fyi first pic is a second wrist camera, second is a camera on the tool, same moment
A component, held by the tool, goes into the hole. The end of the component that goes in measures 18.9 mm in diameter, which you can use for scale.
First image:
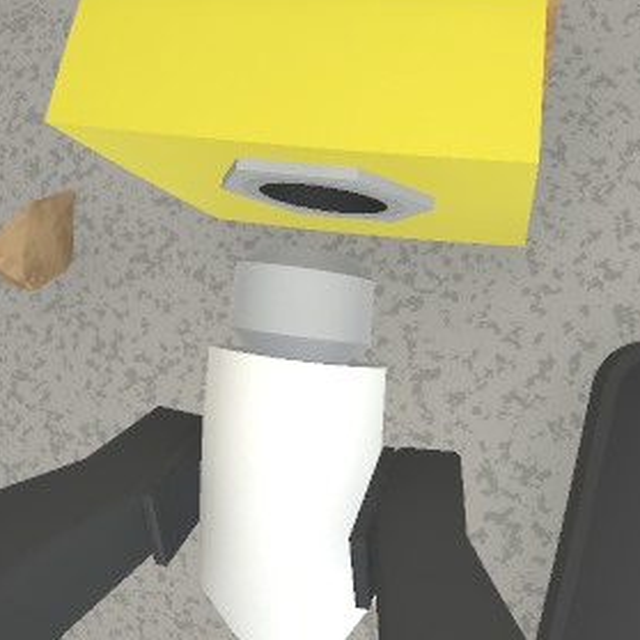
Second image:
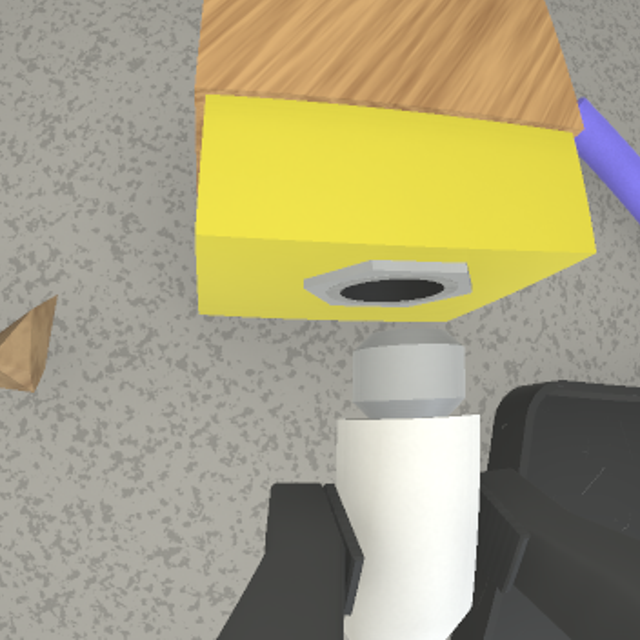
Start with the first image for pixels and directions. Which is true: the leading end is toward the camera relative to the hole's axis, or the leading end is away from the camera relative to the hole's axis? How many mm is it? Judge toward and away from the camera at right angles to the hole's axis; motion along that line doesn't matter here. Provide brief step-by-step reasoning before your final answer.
The first image: leading end at (307, 253), hole at (323, 199)
The second image: leading end at (408, 334), hole at (392, 291)
Let g be the gap along the axis, d the offset away from the first image's camera, and s the offset to the right in the first image
s ≈ -1.2 mm
In the first image it looks 7.5 mm out along the axis: 0.98 g + 0.19 d = 7.5
In the second image it looks 2.4 mm across the axis (right is positive): -0.59 d + 0.81 s = 2.4
Solving: g = 8.8 mm, d = -5.7 mm
Final answer: 5.7 mm toward
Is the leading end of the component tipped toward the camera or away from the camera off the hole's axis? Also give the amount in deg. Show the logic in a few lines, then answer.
If it were straight, the component would be seen about 84° from end-on
It's seen about 84° from end-on
Its back end leans 84 - 84 = 0°
Final answer: 0°
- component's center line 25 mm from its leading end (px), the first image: (292, 437)
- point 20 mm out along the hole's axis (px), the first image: (308, 337)
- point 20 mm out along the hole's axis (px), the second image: (394, 402)
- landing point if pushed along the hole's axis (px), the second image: (406, 284)
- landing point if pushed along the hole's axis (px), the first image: (315, 190)
